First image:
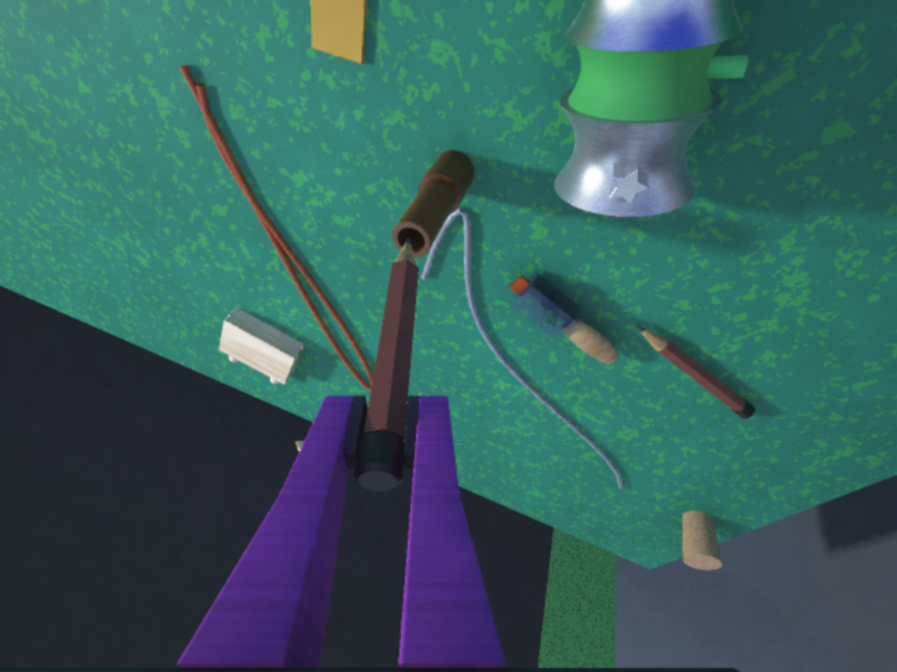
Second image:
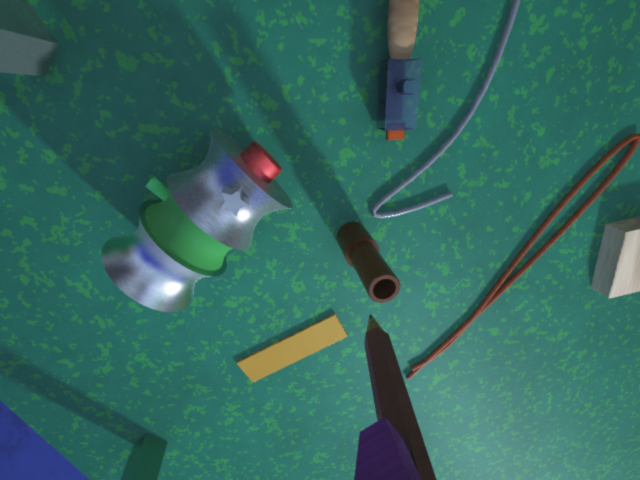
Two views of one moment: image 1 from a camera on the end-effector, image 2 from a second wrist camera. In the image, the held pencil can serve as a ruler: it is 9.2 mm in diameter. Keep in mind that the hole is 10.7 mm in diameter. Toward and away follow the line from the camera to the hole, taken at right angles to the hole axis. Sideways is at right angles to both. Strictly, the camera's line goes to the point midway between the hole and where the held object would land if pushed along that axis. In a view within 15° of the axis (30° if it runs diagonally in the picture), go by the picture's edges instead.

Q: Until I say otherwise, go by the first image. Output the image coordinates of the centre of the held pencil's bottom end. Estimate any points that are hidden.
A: (408, 239)
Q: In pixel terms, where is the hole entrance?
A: (411, 240)
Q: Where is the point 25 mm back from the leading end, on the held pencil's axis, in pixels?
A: (402, 284)
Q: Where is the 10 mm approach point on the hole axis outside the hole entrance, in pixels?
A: (401, 255)
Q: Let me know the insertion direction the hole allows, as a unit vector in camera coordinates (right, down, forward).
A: [0.27, -0.67, 0.69]
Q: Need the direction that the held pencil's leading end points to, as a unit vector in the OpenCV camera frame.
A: [0.00, -0.67, 0.74]
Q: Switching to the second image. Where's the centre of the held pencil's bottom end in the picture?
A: (370, 315)
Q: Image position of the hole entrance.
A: (384, 289)
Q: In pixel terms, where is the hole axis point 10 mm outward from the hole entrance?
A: (392, 302)
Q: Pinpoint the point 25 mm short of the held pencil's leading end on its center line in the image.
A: (378, 349)
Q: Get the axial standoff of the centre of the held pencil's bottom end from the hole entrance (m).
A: 0.0146
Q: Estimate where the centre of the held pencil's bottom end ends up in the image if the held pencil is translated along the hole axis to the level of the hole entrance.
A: (360, 295)
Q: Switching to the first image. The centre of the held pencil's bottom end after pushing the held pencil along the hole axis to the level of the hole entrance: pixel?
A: (422, 217)
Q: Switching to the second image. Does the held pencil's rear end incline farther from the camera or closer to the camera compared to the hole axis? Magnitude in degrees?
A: 15 degrees closer
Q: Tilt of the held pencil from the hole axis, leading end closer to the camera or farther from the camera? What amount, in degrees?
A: 15 degrees farther
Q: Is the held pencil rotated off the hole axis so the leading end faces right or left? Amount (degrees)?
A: 4 degrees right
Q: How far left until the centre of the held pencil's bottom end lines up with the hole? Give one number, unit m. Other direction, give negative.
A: -0.0105
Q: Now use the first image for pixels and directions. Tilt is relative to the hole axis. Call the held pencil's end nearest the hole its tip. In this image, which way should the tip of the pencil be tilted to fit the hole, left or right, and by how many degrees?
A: Right, 12 degrees
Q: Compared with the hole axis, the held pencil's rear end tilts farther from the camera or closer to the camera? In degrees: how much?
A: 10 degrees closer
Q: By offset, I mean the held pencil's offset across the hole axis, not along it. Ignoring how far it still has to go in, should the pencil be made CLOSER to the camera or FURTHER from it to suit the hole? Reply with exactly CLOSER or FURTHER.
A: FURTHER
